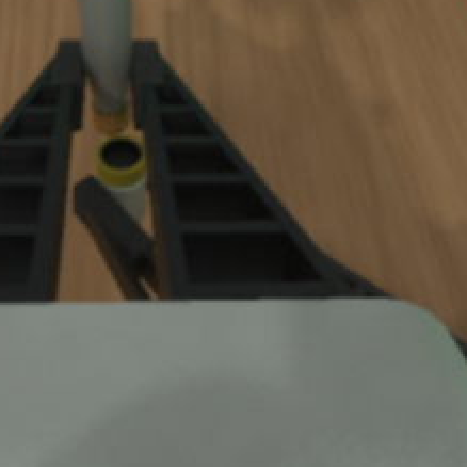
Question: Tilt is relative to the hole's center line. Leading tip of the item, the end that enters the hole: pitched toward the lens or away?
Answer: Away
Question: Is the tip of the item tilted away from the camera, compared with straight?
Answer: Yes
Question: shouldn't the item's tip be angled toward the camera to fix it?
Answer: yes
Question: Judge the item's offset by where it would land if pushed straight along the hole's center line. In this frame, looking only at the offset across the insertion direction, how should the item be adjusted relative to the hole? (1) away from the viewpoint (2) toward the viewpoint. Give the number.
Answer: 1
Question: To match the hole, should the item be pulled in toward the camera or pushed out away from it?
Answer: Pushed out
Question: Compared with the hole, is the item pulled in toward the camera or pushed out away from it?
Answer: Pulled in
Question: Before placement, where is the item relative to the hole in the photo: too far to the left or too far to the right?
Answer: It's too far to the left.
